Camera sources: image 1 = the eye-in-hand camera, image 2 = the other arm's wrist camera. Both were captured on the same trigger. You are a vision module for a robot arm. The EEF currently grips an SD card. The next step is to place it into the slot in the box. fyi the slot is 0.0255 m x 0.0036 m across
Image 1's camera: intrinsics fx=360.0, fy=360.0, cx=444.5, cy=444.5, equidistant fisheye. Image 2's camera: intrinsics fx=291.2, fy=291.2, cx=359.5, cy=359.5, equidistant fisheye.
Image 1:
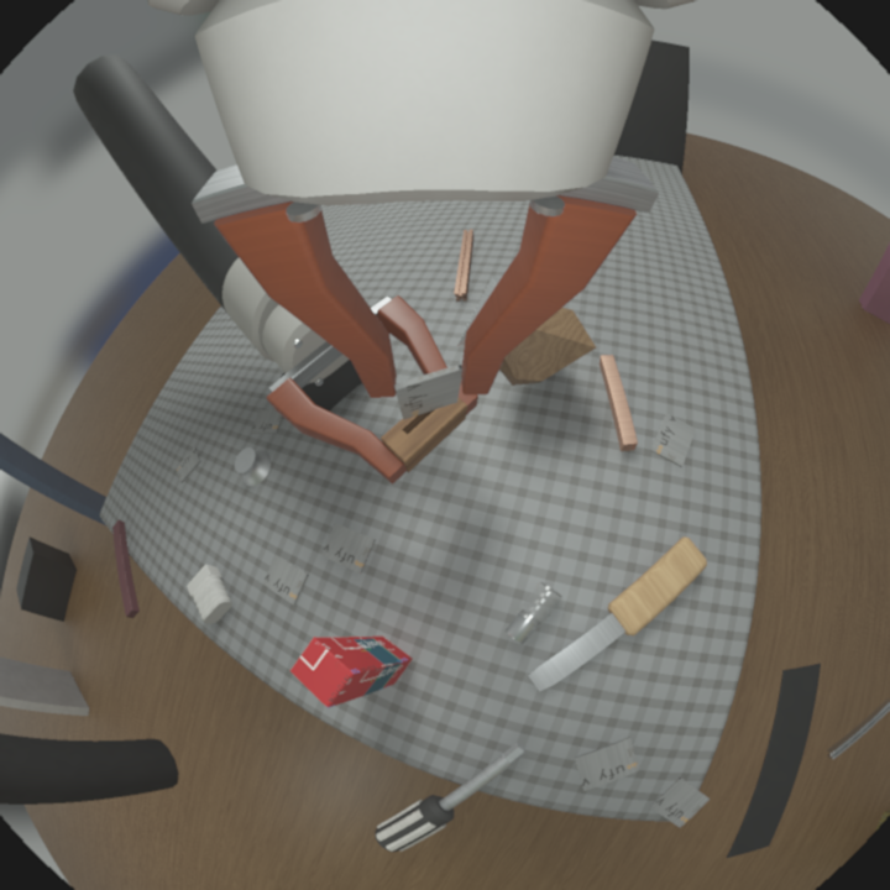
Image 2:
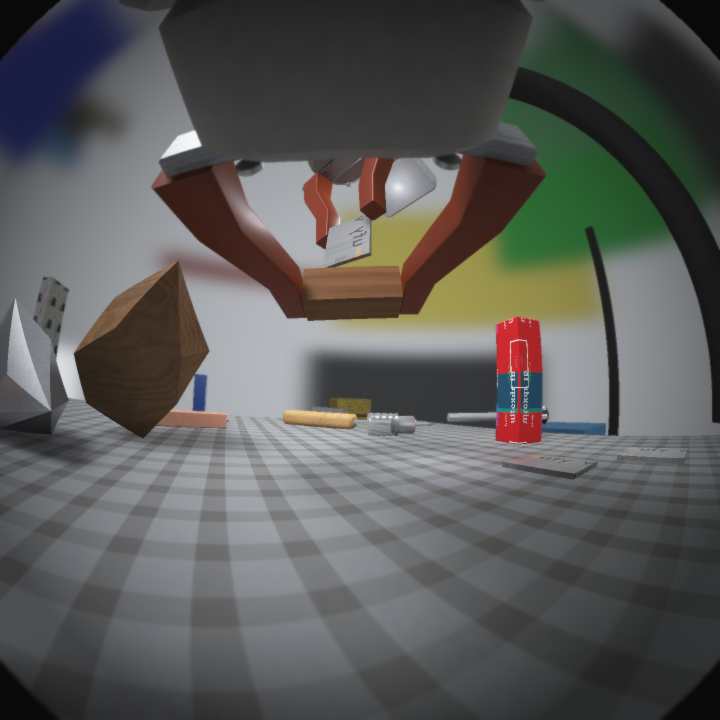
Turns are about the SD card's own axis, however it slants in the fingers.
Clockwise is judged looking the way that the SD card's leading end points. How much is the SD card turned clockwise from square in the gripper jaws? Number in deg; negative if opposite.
-17
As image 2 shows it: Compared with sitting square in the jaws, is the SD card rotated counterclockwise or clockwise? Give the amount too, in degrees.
clockwise, 17 degrees
